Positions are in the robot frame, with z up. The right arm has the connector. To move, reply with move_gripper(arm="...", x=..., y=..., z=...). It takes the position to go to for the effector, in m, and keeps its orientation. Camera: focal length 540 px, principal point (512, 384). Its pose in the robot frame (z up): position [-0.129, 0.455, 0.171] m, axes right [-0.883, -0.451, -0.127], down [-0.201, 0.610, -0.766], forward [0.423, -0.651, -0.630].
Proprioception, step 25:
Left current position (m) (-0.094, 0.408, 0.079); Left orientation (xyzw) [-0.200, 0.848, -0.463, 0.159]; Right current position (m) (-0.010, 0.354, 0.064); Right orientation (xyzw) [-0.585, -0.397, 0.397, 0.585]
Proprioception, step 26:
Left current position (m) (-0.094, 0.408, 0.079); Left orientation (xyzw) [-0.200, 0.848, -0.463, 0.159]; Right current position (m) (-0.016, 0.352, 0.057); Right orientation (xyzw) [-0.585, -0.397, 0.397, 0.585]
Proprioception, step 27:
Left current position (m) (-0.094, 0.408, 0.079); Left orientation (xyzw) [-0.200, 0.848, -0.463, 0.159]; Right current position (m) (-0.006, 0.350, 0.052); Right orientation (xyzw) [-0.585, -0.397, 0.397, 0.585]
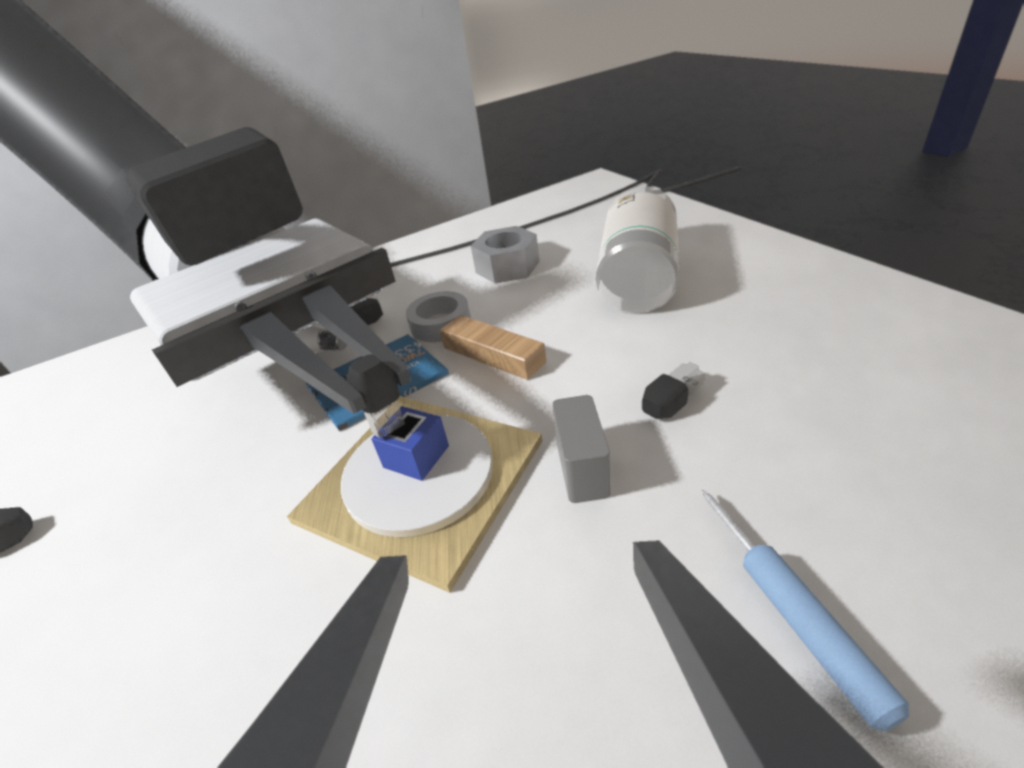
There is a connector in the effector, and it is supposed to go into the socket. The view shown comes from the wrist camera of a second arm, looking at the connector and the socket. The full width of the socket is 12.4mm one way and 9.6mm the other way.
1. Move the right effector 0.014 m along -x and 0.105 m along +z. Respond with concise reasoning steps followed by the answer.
Now at (-0.006, 0.350, 0.052)
Move by (-0.014, 0.000, 0.105)
x: -0.006 - 0.014 = -0.020
y: 0.350 + 0.000 = 0.350
z: 0.052 + 0.105 = 0.157
Answer: move_gripper(arm="right", x=-0.020, y=0.350, z=0.157)
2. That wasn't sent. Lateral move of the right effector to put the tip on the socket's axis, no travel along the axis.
move_gripper(arm="right", x=-0.011, y=0.346, z=0.052)
